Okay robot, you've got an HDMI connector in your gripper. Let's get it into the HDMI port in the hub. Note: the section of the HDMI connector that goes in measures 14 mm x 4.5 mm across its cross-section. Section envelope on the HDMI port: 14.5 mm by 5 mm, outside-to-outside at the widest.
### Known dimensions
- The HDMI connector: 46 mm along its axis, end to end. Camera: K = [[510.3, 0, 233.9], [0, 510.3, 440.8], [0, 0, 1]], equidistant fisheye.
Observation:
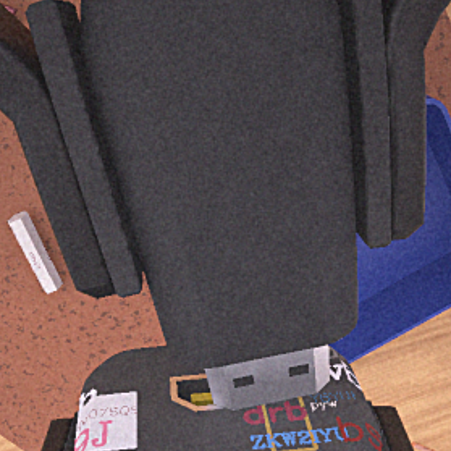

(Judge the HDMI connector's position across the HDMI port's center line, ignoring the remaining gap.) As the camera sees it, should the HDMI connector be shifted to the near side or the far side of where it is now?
the far side

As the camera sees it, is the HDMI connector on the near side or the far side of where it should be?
the near side

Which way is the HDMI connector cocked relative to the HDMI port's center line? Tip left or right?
right

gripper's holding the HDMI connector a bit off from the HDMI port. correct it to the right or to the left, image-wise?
to the left

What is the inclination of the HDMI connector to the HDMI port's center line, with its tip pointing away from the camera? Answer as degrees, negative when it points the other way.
+1

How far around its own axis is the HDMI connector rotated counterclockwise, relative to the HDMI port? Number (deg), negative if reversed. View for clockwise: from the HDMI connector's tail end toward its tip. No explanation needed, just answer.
0

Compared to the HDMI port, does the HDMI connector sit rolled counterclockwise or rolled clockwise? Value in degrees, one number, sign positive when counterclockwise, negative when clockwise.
0

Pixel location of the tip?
(271, 390)

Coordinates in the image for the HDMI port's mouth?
(236, 388)

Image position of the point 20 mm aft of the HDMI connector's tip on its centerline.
(247, 237)

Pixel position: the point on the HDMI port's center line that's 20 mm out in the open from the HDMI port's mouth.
(236, 237)

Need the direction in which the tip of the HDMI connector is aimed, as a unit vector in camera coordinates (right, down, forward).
[0.16, 0.65, 0.74]

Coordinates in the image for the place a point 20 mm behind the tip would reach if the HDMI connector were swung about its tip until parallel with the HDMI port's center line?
(280, 234)

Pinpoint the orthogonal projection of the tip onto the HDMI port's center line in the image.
(236, 381)

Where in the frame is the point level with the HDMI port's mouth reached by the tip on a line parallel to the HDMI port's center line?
(271, 398)
